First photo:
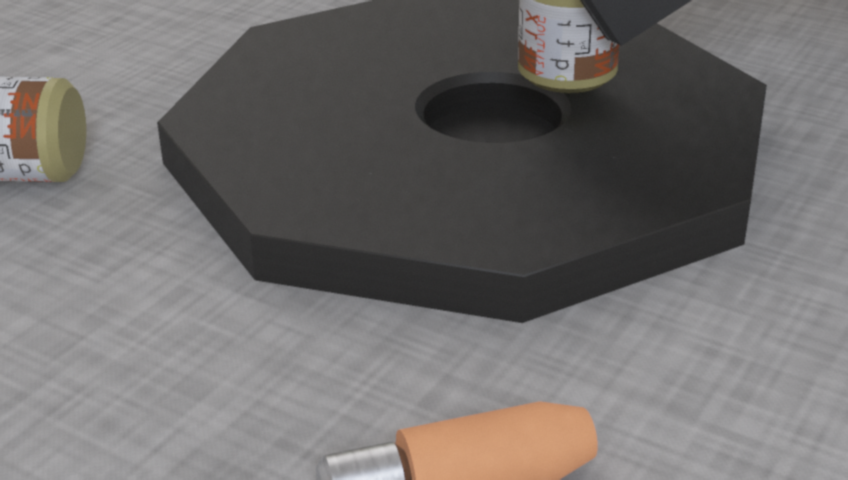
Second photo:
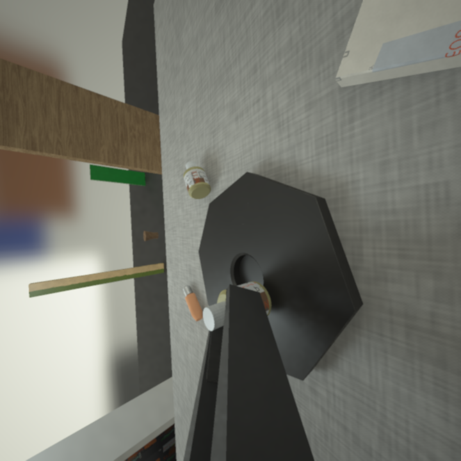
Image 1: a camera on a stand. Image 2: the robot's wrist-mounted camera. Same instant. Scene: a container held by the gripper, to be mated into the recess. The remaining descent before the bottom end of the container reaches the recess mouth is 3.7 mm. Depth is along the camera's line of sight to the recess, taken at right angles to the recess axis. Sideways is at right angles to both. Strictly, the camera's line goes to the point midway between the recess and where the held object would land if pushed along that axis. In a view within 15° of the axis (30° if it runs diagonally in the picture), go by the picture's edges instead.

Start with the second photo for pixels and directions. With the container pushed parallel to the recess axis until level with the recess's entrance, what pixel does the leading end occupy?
[262, 296]
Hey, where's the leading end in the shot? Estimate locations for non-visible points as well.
[259, 298]
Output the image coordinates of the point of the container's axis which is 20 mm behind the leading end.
[236, 307]
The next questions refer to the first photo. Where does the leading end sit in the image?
[567, 74]
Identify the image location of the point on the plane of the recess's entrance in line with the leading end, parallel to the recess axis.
[566, 88]
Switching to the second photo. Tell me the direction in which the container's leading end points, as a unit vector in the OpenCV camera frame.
[0.79, -0.04, 0.62]
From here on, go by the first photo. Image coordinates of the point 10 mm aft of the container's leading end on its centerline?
[569, 35]
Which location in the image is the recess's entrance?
[492, 105]
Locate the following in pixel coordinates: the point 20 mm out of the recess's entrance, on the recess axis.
[494, 26]
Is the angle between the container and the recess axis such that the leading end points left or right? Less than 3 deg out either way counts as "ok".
ok
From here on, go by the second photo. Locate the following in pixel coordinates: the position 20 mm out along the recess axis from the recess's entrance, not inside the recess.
[223, 282]
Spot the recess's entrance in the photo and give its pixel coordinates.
[245, 276]
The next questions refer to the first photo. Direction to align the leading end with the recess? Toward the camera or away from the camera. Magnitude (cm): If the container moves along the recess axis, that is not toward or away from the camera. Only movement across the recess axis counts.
1.02 cm toward
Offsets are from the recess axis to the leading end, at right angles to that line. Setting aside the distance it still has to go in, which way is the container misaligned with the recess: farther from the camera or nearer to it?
Farther
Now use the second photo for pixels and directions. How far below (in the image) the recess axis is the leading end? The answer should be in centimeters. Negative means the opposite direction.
1.70
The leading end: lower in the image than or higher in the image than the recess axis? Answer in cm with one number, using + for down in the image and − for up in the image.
1.70
